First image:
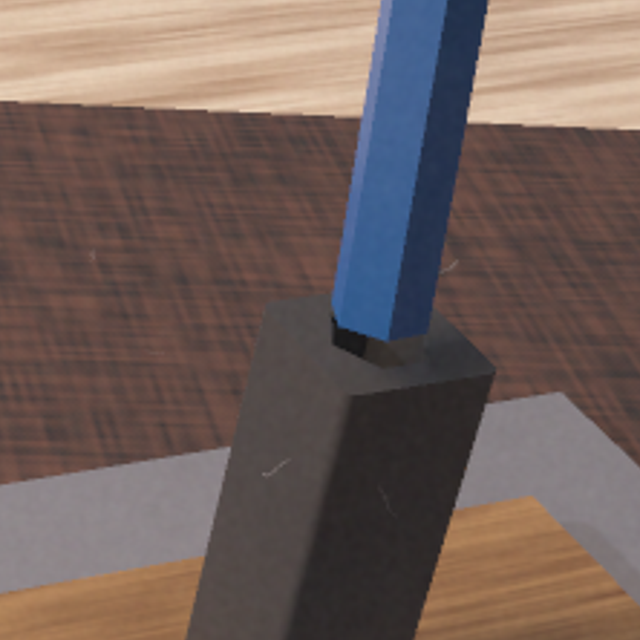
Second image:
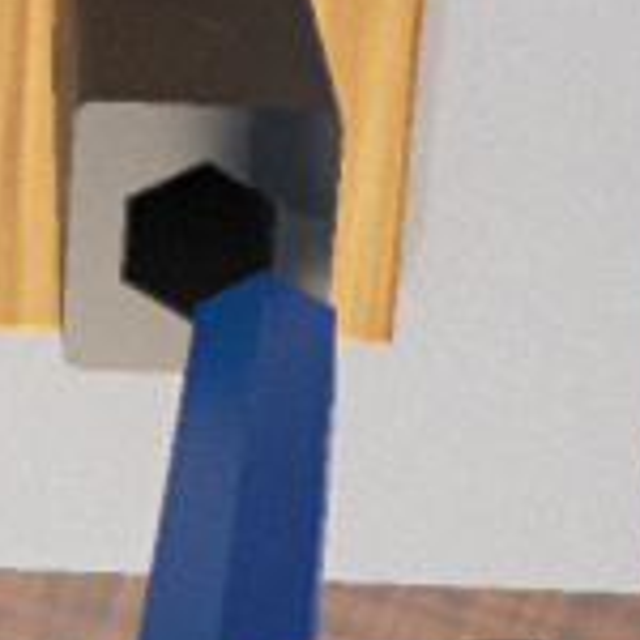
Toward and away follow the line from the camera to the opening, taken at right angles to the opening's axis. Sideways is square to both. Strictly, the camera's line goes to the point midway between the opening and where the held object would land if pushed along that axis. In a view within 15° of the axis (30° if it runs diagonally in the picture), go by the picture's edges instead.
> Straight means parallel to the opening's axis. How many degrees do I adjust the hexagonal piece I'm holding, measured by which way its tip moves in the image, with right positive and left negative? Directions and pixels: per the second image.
-7.0°
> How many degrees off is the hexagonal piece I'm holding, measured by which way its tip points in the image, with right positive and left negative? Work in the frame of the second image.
7.0°
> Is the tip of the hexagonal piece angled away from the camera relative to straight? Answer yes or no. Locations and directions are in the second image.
yes
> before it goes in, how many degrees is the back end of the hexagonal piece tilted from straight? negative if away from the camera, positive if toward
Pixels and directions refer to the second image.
+1.6°
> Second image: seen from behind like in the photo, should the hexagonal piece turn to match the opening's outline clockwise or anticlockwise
clockwise
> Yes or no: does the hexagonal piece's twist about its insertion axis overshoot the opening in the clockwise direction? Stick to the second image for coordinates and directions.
No
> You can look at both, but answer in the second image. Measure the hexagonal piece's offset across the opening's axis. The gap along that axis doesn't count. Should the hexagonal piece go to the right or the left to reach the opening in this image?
The left
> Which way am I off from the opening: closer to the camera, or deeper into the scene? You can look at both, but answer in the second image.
Deeper into the scene.
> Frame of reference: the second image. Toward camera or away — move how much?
4 mm toward the camera.
